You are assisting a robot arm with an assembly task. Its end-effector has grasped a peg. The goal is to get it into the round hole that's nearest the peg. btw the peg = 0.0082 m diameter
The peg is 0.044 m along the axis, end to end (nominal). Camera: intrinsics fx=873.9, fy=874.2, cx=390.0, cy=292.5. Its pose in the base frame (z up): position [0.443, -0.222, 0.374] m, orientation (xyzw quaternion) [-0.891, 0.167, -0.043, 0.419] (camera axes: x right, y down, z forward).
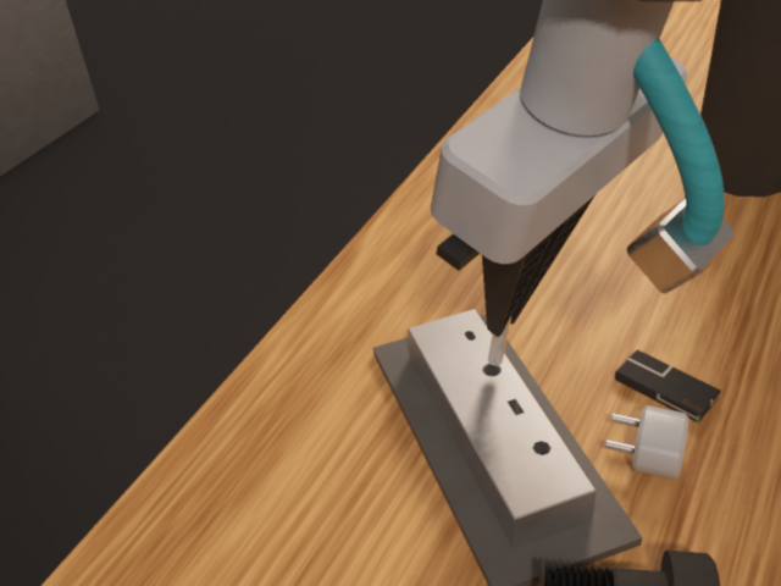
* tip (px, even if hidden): [494, 360]
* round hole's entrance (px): [491, 369]
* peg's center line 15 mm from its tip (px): [498, 341]
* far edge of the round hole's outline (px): [492, 363]
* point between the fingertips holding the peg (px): [501, 325]
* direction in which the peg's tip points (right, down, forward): [-0.05, 0.74, 0.67]
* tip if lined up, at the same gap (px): [492, 359]
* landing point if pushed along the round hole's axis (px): [494, 371]
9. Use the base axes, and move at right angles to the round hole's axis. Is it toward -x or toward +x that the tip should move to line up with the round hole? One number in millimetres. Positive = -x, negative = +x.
1.0
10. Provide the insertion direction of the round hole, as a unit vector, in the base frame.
[0.00, 0.00, -1.00]
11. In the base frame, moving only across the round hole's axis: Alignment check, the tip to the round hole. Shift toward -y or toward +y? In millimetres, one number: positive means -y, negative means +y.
-1.5
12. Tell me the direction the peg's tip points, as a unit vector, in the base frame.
[-0.10, 0.07, -0.99]
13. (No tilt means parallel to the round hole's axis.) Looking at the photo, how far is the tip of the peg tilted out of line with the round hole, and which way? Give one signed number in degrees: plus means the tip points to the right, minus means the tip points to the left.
-7°
